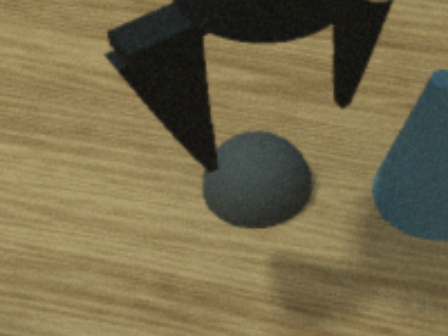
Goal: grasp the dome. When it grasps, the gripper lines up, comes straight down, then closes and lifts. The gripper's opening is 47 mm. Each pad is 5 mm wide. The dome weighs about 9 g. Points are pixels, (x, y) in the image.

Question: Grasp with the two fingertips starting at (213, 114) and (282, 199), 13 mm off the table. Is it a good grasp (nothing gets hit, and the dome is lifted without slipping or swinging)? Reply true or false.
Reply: false
